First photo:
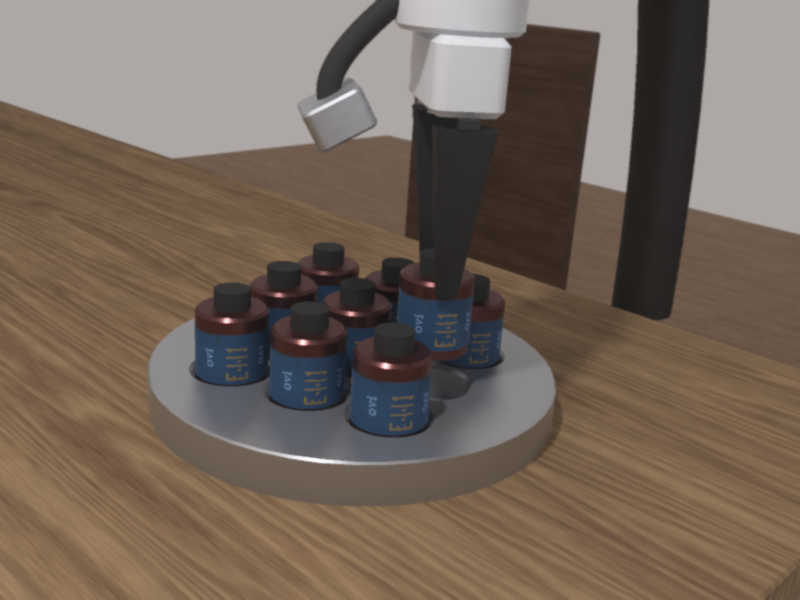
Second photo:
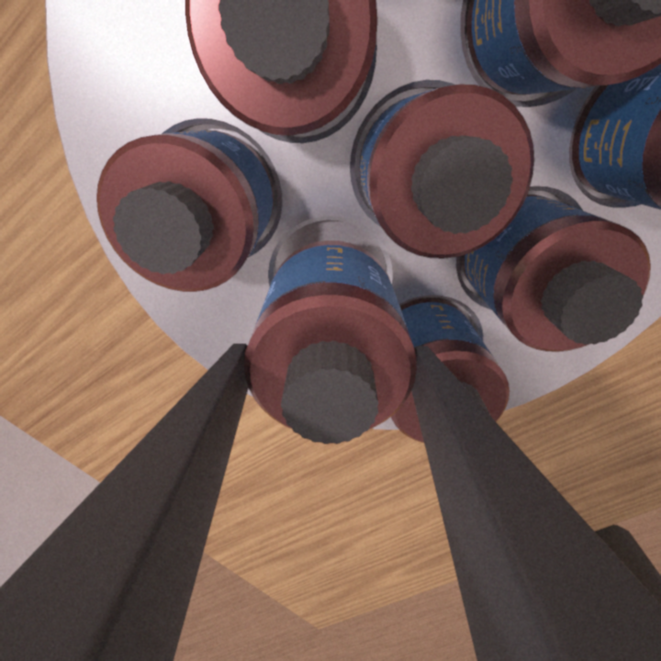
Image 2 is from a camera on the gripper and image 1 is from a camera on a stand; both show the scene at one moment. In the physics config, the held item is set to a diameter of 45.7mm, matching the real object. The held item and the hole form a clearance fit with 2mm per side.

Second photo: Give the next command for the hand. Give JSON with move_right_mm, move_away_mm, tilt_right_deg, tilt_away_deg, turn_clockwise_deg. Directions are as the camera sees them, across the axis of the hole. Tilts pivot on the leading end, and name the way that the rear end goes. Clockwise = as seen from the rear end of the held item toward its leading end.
{"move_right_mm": -0.5, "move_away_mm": 1.3, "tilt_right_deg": 0, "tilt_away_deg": 0, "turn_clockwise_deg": 0}
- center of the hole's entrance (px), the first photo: (430, 381)
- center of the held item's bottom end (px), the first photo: (431, 348)
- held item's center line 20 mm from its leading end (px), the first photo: (433, 318)
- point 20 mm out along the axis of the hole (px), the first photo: (433, 352)
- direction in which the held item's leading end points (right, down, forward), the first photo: [-0.07, 0.94, 0.34]
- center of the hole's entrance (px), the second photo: (330, 279)
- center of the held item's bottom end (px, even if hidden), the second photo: (331, 298)
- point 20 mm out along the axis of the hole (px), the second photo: (330, 298)
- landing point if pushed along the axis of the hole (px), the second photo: (331, 276)
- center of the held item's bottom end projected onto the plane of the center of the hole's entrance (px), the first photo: (428, 381)
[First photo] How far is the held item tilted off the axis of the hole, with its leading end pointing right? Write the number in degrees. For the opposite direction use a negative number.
0
